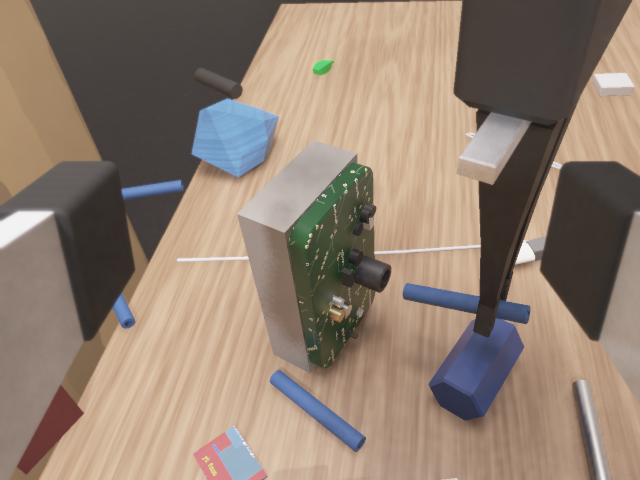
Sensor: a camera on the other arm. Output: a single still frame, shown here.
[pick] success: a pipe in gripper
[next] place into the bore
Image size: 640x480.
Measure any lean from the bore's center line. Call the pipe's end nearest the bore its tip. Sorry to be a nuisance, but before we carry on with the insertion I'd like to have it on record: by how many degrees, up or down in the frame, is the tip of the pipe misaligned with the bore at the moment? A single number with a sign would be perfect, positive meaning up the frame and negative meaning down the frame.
-10°
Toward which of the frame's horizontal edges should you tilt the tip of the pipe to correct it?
Toward the top edge
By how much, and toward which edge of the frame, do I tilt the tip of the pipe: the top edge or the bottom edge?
10° toward the top edge
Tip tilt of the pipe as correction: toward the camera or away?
As correction, the tip should be tilted 7° toward the camera.
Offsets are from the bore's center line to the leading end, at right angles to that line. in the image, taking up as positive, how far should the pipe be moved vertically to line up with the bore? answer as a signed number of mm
+1.8 mm
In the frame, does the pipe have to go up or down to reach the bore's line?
It has to go up in the frame.
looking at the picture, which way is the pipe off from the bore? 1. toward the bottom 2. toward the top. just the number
1
